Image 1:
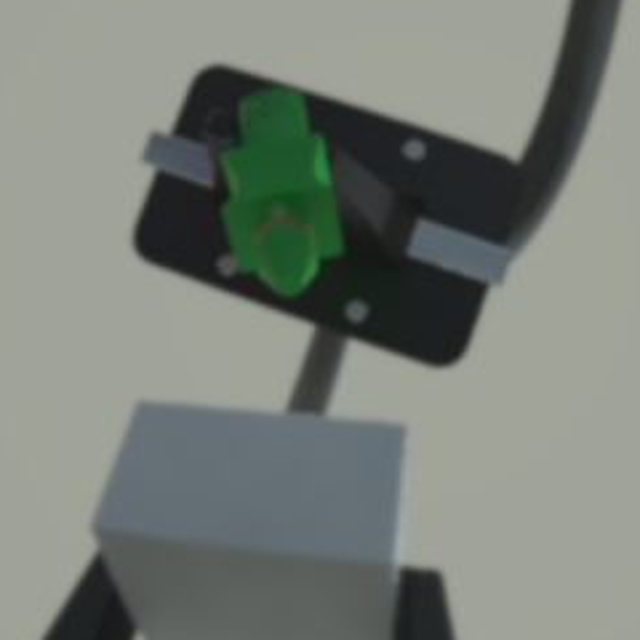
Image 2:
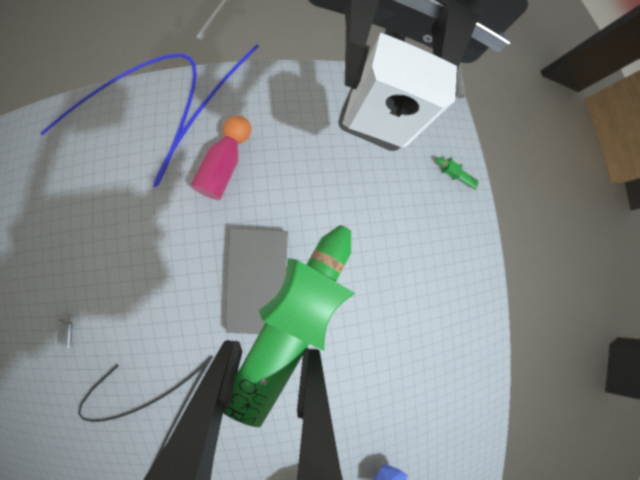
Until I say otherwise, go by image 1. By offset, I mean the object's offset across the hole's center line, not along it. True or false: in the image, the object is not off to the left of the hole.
False
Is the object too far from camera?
No
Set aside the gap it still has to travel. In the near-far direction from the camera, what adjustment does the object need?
Move it farther from the camera.
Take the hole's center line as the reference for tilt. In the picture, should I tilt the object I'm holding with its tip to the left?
Yes
